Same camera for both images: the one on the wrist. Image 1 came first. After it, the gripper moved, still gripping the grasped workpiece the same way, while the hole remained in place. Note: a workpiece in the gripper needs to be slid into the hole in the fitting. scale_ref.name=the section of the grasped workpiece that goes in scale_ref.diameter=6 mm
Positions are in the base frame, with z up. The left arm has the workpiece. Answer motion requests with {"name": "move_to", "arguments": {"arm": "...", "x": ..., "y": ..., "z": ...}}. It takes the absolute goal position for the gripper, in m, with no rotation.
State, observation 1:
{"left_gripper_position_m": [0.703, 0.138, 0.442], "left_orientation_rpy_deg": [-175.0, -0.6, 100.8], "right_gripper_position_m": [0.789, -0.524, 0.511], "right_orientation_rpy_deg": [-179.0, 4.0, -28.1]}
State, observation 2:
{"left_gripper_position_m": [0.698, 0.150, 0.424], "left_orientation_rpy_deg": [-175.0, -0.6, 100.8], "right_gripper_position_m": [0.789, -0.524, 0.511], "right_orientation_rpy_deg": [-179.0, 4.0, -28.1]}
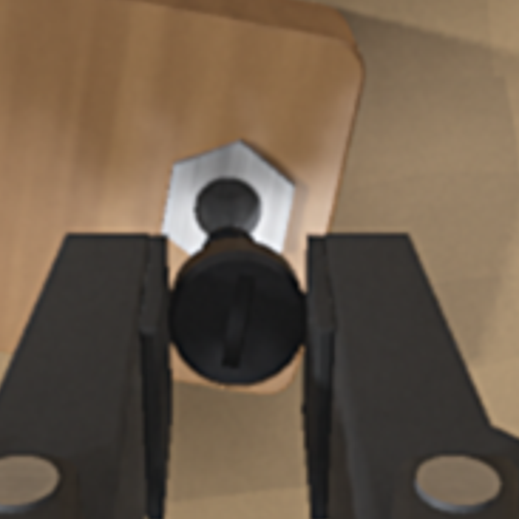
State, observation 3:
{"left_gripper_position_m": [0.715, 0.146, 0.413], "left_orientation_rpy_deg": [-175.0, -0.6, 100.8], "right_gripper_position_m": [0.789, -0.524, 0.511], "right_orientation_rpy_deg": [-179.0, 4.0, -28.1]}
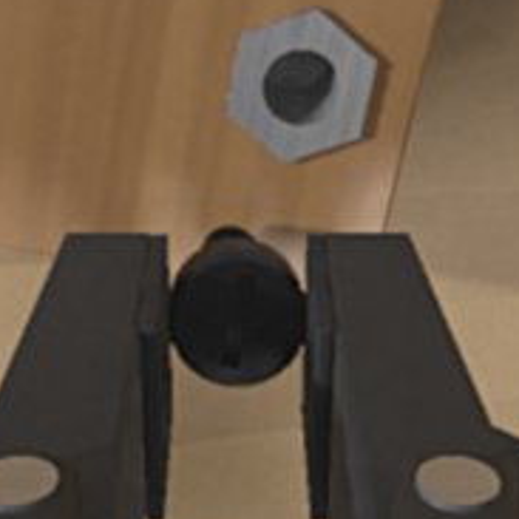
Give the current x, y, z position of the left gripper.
[0.715, 0.146, 0.413]
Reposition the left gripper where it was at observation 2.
{"name": "move_to", "arguments": {"arm": "left", "x": 0.698, "y": 0.150, "z": 0.424}}
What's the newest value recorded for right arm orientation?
[-179.0, 4.0, -28.1]
